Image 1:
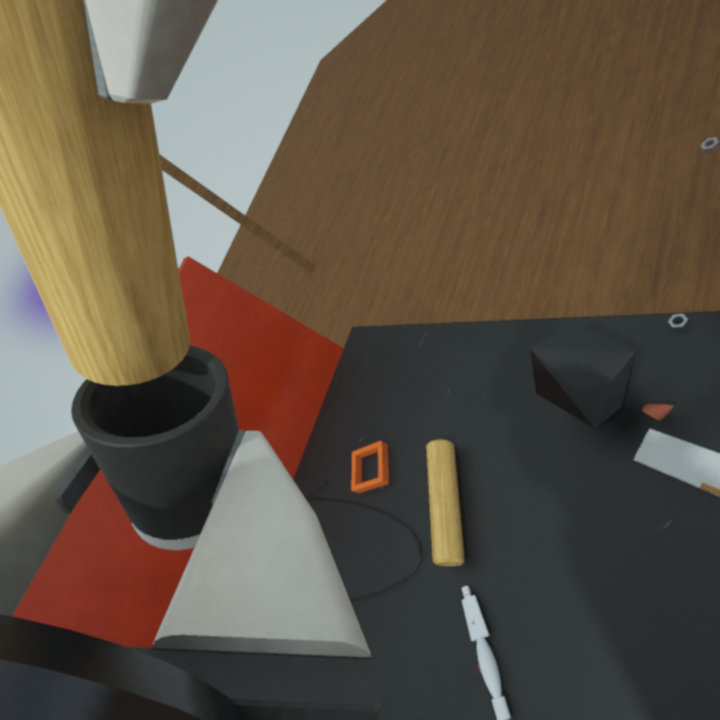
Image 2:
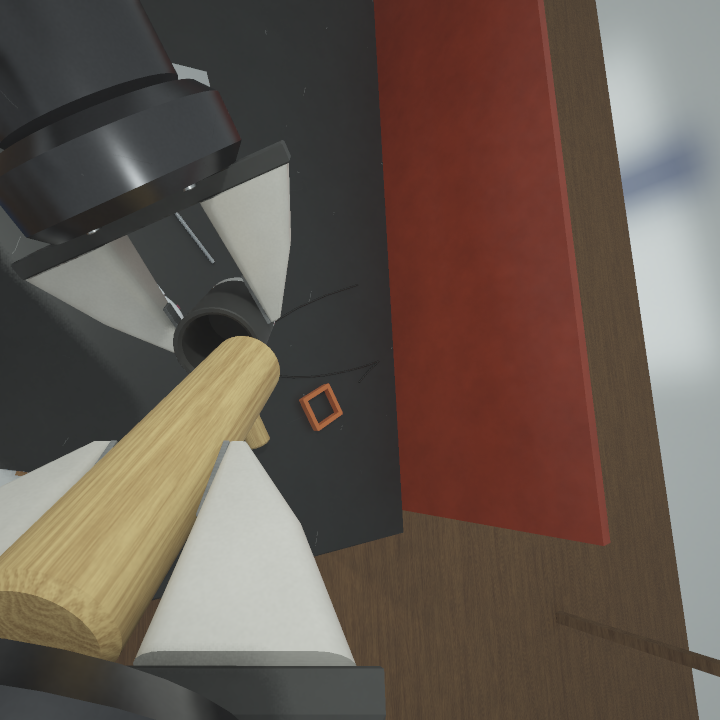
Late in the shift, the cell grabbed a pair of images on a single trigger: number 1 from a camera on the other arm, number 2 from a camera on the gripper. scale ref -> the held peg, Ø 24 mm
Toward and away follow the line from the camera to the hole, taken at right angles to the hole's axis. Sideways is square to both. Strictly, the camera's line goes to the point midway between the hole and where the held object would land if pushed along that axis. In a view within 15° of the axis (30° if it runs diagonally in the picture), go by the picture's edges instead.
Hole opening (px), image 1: (153, 387)
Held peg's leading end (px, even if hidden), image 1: (133, 350)
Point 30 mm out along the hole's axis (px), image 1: (104, 257)
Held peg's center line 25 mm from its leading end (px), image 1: (105, 253)
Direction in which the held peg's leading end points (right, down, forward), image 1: [-0.16, 0.70, 0.70]
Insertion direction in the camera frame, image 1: [-0.05, 0.76, 0.65]
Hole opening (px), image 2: (217, 348)
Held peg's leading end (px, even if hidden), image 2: (248, 365)
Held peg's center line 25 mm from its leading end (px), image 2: (221, 399)
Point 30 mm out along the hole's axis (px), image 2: (190, 390)
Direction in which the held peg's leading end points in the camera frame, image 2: [0.08, -0.40, 0.91]
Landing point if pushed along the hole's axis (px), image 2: (249, 363)
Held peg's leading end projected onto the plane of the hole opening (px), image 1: (136, 356)
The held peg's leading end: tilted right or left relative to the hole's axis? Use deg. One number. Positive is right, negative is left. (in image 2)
7
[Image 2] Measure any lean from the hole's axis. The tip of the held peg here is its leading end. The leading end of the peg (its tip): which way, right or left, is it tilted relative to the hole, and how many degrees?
Right, 7°
